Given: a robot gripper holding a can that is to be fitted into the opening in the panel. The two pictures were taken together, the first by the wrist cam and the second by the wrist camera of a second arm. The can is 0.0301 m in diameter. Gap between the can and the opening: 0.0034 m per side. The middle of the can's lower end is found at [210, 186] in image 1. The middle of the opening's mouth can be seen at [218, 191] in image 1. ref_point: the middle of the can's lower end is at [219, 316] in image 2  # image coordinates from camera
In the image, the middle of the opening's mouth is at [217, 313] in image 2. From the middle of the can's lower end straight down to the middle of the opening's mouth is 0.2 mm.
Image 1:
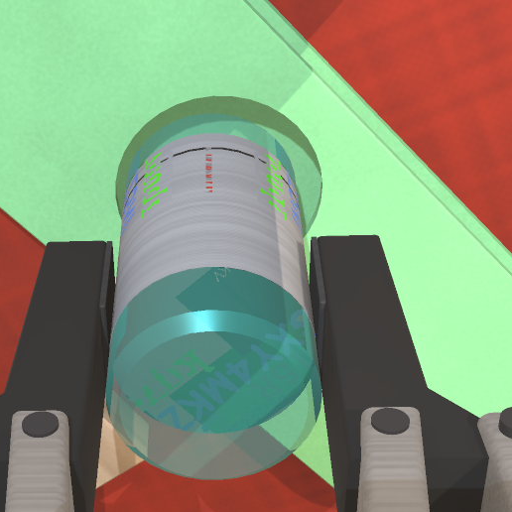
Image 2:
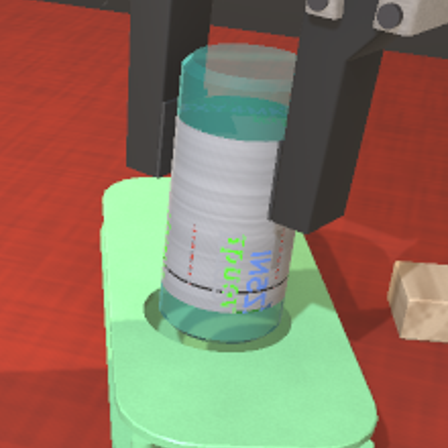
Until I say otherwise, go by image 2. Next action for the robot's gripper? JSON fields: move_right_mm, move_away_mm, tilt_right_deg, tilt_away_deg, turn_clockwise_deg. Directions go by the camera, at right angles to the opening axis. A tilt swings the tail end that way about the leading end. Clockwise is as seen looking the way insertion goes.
{"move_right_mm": -0.5, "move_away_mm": 1.8, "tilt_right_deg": 0, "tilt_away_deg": 0, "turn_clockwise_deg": 0}
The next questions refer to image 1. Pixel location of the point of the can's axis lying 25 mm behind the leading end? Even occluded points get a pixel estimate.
[211, 260]
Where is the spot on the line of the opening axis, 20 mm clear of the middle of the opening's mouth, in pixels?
[219, 250]
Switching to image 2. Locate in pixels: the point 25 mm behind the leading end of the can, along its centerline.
[231, 224]
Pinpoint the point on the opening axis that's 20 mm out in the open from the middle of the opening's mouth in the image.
[226, 240]
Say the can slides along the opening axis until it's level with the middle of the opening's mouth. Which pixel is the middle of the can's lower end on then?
[219, 317]
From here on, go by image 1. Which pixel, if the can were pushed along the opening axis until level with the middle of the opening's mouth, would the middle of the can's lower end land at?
[210, 186]
